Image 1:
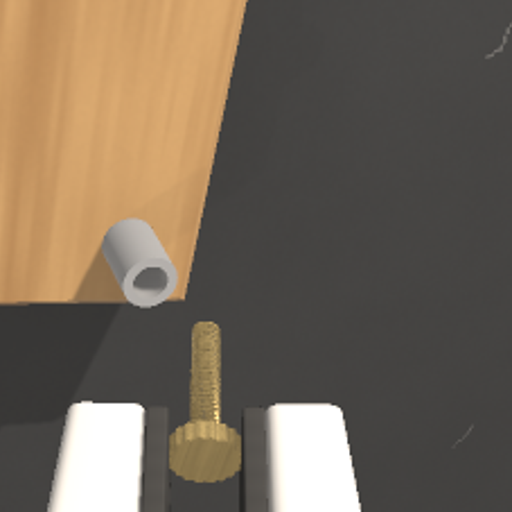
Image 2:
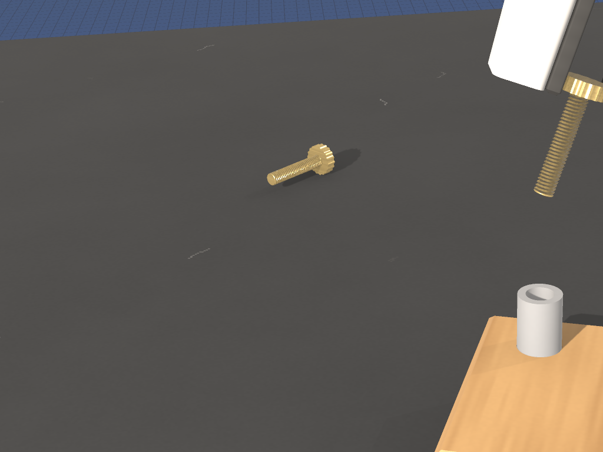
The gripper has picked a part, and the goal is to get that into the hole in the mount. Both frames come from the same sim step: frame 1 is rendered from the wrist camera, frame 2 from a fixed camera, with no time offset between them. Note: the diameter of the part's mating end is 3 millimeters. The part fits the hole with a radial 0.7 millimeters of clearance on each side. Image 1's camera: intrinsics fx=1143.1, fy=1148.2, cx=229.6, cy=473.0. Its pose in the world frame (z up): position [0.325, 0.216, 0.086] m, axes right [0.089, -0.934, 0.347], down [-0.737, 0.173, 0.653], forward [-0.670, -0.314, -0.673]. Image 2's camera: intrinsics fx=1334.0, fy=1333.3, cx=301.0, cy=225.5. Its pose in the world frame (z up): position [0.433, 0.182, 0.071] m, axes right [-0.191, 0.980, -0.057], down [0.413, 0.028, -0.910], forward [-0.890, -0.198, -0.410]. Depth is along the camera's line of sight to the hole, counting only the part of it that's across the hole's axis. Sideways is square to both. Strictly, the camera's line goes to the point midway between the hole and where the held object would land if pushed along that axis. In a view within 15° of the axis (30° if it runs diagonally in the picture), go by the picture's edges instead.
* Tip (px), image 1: (206, 330)
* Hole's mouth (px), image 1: (150, 282)
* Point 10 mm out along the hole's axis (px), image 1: (176, 330)
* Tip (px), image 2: (543, 193)
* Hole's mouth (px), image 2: (540, 293)
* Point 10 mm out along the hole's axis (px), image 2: (541, 234)
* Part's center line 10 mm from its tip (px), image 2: (567, 127)
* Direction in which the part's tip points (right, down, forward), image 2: [-0.30, 0.91, 0.28]
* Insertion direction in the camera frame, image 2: [0.06, 0.91, 0.41]
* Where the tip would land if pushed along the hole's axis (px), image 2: (540, 314)
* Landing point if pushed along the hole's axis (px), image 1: (150, 234)
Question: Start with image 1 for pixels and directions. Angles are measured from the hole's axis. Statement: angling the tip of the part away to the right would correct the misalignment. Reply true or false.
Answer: false
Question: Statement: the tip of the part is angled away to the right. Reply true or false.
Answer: true
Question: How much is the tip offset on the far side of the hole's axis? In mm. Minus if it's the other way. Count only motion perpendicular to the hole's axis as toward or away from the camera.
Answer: -6.0
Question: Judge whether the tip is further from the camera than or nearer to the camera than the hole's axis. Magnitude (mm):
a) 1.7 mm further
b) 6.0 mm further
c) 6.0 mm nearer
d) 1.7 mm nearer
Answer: c
